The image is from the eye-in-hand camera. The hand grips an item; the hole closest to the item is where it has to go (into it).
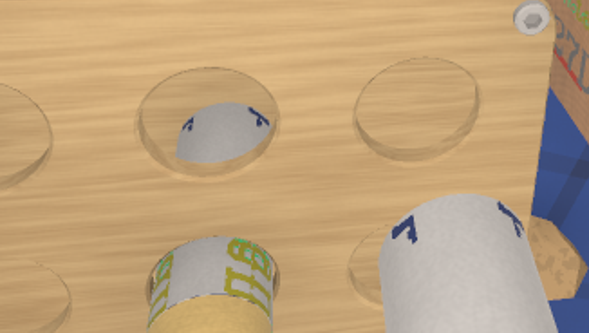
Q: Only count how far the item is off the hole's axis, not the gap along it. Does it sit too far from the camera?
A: No.
